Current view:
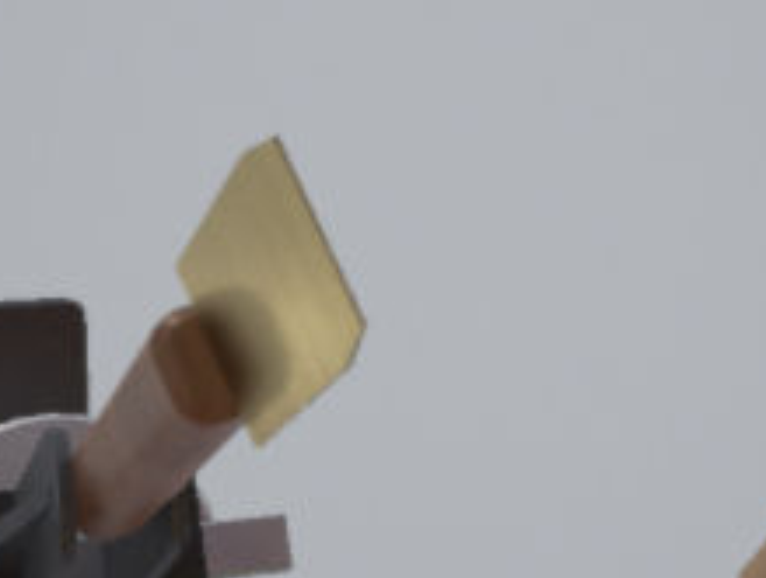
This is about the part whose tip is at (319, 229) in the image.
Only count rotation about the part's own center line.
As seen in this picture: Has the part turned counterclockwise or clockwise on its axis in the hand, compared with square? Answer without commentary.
Counterclockwise
